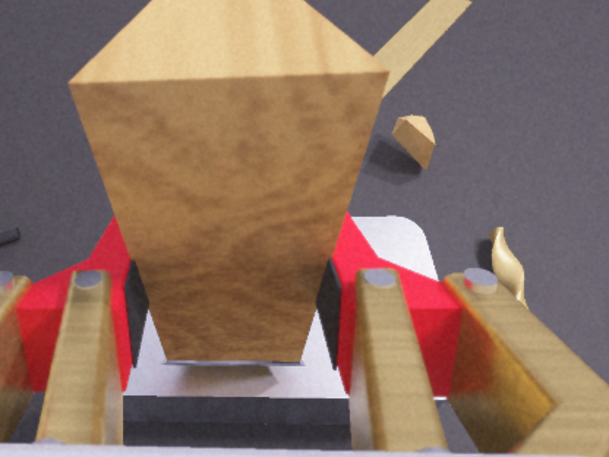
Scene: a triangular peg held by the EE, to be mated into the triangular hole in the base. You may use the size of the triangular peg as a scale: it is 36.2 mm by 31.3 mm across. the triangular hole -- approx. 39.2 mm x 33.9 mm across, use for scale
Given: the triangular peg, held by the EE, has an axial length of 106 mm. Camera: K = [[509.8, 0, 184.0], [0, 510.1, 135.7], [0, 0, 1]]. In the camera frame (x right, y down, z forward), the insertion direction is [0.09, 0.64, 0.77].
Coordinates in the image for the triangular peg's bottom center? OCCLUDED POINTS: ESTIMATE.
[231, 322]
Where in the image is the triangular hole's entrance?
[231, 323]
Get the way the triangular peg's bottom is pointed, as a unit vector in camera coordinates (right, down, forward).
[0.08, 0.64, 0.77]
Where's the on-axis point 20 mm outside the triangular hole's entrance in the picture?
[230, 297]
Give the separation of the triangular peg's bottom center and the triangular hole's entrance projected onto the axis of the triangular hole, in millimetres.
9.2
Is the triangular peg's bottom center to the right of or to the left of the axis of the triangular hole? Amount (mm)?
0.1 mm right
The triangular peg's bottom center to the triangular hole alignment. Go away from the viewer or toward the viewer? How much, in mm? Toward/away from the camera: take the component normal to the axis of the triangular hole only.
3.0 mm away
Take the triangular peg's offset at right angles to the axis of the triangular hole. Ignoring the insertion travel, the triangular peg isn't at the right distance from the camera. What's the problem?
It's too close to the camera.
